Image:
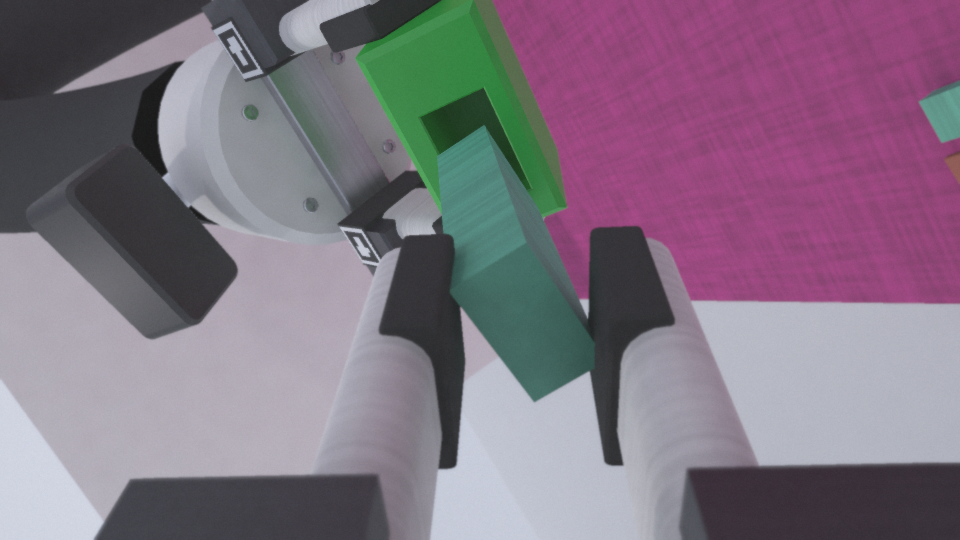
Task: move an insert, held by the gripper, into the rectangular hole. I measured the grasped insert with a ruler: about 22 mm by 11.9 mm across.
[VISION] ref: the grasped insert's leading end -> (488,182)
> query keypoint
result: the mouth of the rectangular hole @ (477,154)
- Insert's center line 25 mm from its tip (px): (500,224)
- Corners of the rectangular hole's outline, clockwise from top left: (419,117), (483,88), (531,188), (471,213)
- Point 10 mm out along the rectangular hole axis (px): (475,172)
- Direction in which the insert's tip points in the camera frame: [-0.08, -0.43, 0.90]
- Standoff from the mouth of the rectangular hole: 4 mm
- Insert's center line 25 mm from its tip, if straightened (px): (485,236)
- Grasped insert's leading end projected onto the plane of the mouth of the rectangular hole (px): (488,174)
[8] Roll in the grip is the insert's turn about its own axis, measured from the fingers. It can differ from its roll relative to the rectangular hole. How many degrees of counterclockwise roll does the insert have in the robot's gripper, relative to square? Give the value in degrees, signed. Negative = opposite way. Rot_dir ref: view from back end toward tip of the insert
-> +29
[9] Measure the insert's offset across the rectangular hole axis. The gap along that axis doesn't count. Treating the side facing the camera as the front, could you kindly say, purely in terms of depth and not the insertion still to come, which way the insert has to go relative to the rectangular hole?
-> Toward the front
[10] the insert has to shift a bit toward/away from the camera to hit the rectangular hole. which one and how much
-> toward, 4 mm
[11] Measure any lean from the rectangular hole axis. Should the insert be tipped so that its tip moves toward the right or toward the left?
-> Its tip should move toward the right.
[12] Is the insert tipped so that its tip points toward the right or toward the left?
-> Its tip points toward the left.
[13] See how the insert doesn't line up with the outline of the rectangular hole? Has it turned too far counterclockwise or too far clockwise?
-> counterclockwise
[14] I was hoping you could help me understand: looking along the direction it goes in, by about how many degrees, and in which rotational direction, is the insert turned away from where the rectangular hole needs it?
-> 7° counterclockwise
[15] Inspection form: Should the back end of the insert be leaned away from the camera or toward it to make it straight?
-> The back end should be leaned 6° away from the camera.
